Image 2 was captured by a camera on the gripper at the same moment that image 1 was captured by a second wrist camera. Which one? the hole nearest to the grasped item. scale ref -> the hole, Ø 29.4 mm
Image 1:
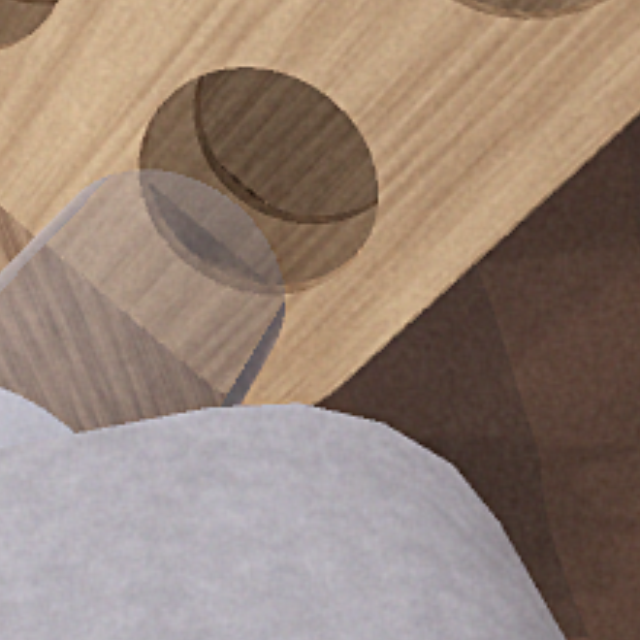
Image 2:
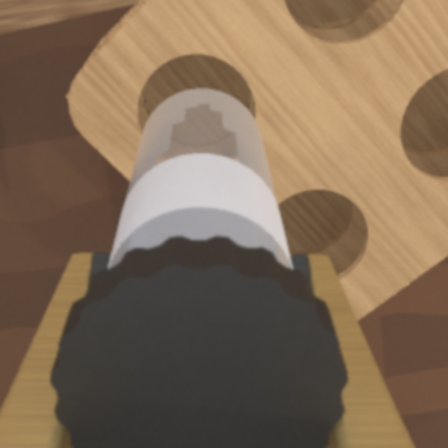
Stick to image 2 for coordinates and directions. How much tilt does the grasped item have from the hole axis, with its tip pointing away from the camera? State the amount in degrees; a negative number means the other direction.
0

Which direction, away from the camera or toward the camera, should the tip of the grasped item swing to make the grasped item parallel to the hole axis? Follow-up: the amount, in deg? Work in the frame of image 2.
0°

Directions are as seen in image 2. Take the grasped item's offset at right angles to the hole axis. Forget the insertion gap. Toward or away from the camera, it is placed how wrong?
Too much toward the camera

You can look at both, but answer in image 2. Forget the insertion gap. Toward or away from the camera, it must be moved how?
Away from the camera

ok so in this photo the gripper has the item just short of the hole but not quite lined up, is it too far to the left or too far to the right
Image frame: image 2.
too far to the right

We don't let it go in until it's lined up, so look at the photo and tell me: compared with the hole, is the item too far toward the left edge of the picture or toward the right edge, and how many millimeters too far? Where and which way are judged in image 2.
Toward the right edge, 1.3 mm
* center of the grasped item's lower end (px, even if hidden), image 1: (165, 281)
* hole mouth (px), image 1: (254, 185)
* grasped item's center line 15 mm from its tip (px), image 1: (111, 351)
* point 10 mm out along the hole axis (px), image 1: (228, 219)
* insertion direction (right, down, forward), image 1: [0.42, -0.43, 0.79]
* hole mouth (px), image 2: (196, 115)
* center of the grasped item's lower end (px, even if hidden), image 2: (201, 148)
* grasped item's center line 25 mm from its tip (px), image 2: (201, 191)
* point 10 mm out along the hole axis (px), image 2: (196, 127)
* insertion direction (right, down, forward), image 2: [-0.01, -0.49, 0.87]
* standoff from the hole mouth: 28.3 mm
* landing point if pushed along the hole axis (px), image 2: (201, 112)
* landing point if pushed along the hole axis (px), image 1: (246, 175)

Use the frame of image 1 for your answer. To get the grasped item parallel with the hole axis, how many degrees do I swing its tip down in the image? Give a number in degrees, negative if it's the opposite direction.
0
